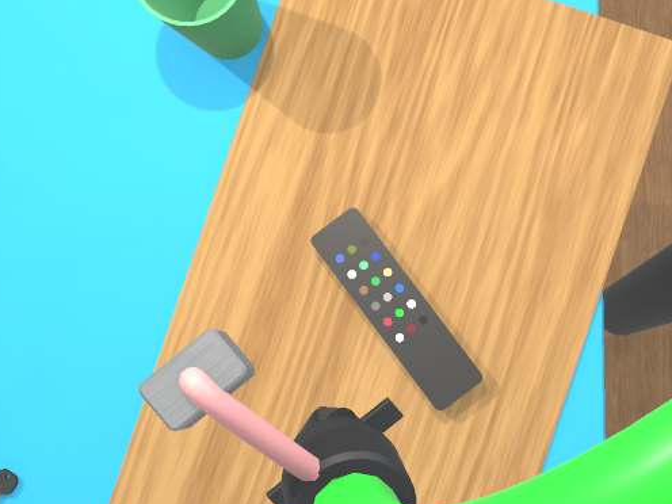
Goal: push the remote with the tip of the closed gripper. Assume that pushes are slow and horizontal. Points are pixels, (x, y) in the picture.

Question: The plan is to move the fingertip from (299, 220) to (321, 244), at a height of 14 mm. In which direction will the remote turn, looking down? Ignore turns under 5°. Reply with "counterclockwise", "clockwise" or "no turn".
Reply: no turn
